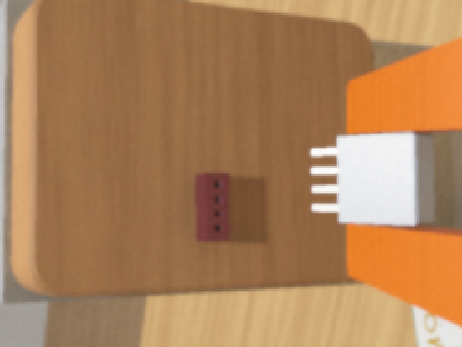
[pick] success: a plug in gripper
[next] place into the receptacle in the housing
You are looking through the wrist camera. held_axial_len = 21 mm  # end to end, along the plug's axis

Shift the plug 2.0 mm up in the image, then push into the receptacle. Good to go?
No. That move goes the wrong way. Tilt the plug's back end 5° up in the image and 10° towards the camera, pivoting on its tip. Turn it 2° clockwise, as seen from its back end. Move the plug 2.0 mm down in the image. Then push it straight in.
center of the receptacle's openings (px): [218, 206]
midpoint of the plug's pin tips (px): [314, 180]
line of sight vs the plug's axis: 40°
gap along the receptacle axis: 34.4 mm
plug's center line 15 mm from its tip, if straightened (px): [373, 170]
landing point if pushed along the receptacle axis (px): [217, 195]
